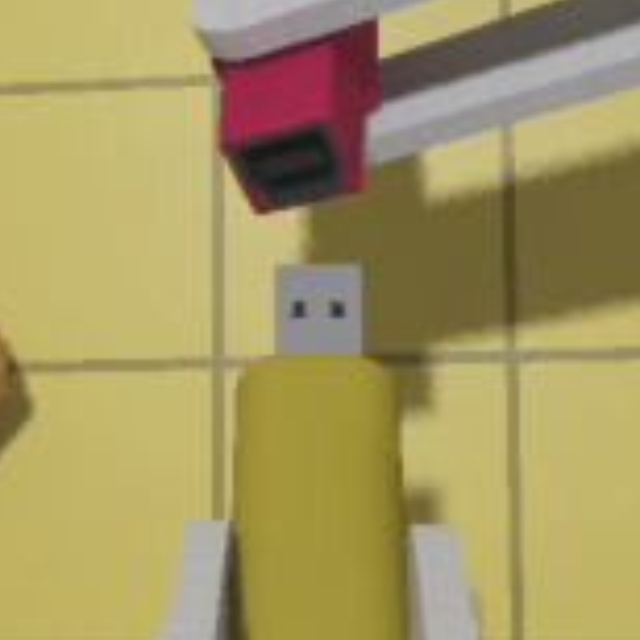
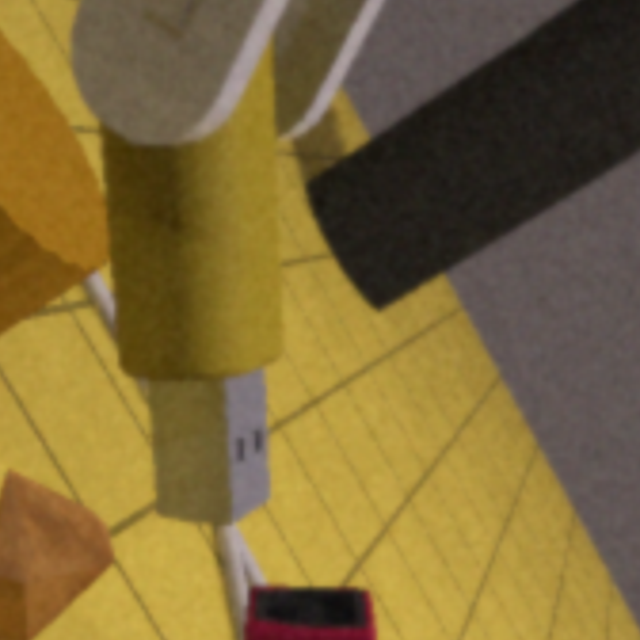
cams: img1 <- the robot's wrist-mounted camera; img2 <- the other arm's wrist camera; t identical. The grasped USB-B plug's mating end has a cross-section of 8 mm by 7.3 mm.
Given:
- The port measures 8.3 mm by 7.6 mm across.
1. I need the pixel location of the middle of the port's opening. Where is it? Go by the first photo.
(291, 168)

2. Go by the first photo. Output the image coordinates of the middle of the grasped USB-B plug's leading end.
(317, 287)

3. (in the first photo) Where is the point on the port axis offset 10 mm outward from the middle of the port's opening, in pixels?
(289, 242)

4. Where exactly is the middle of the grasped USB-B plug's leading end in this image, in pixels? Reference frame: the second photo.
(211, 510)

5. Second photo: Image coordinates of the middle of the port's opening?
(310, 606)

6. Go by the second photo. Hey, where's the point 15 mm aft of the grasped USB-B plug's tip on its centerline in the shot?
(201, 327)

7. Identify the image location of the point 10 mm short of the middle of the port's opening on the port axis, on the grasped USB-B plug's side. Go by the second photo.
(313, 492)

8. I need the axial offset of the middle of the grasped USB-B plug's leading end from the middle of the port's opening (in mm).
8.1

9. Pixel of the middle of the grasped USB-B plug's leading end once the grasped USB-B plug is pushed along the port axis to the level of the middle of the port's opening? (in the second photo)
(211, 603)

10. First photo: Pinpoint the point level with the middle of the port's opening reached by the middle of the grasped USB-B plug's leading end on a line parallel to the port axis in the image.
(318, 227)

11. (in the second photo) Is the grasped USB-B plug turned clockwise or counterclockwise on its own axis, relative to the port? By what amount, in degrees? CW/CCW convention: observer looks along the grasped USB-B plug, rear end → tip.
20.4° clockwise

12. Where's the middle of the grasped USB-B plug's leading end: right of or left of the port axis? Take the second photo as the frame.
Left

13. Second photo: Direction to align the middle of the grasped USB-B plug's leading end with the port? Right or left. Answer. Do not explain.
Right

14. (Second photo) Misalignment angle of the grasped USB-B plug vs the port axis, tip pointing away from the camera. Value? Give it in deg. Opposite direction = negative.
-0.3

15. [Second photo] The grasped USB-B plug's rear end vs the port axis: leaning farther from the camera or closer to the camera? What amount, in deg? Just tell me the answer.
0.3° farther

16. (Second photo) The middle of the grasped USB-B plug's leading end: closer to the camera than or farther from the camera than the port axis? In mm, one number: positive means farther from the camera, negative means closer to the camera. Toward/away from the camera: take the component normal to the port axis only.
+0.4
